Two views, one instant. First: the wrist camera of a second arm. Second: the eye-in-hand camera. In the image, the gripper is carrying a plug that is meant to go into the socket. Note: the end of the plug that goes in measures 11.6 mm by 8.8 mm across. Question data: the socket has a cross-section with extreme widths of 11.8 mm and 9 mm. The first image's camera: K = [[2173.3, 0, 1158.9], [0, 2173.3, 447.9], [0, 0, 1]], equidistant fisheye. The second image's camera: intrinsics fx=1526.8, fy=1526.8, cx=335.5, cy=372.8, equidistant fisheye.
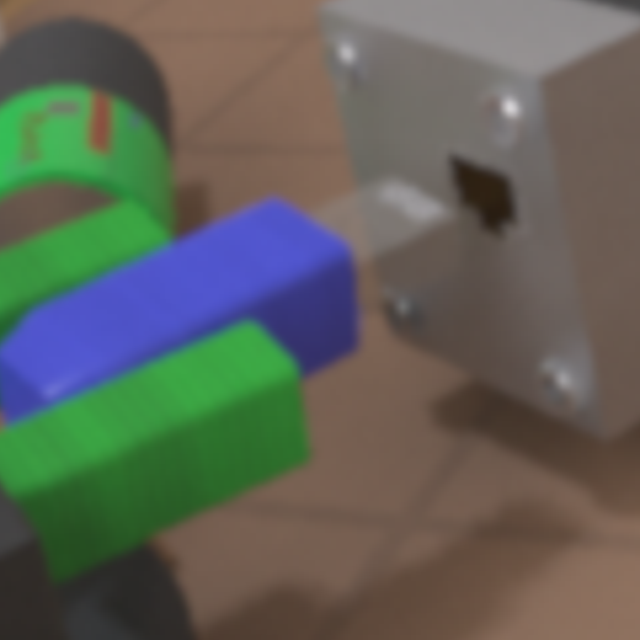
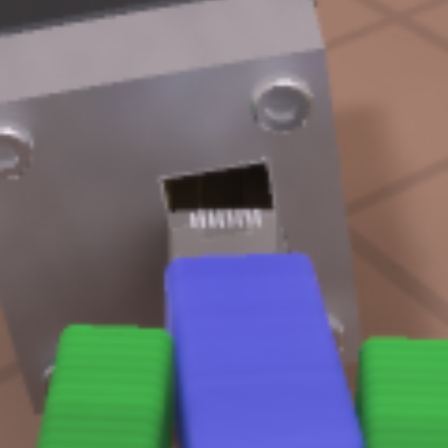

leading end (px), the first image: (427, 220)
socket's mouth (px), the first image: (484, 190)
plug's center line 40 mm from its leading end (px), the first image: (120, 372)
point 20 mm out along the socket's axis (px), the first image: (338, 268)
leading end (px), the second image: (223, 235)
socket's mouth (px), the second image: (219, 195)
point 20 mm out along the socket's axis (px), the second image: (231, 300)
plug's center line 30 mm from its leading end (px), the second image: (255, 396)
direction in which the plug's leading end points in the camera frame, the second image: [-0.16, -0.58, 0.80]
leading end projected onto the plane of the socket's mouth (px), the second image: (218, 195)
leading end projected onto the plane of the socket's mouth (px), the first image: (483, 190)
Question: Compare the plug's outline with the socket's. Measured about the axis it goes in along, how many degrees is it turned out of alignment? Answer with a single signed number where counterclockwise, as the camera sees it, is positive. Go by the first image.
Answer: -10 degrees
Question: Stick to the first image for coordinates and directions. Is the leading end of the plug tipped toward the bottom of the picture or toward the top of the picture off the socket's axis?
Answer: down
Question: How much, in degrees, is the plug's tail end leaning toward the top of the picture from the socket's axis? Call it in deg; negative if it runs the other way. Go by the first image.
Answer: 2
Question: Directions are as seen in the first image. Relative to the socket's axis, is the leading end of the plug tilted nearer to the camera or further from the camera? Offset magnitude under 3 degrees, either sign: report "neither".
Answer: further
